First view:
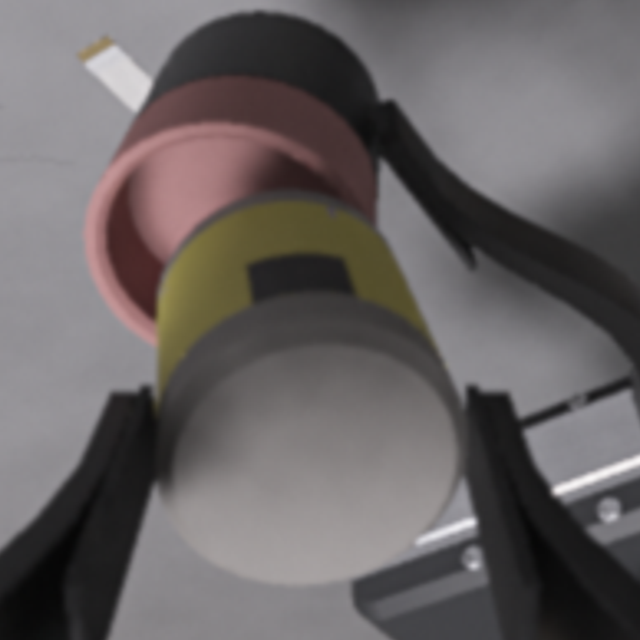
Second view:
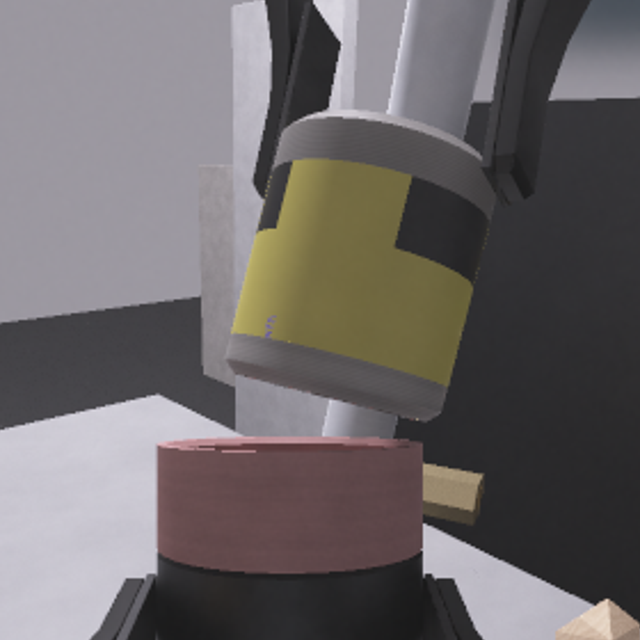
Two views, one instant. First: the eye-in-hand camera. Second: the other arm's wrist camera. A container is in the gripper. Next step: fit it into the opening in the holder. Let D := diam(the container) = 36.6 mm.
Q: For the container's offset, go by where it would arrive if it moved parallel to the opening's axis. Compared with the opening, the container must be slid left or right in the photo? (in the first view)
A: Left

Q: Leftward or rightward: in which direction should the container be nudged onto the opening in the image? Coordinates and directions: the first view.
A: Leftward

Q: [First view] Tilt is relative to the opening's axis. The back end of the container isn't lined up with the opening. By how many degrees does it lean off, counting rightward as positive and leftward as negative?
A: +10°

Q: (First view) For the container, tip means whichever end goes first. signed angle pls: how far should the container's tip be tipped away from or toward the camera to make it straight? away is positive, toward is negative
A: -10°

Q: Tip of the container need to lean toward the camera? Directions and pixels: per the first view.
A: Yes
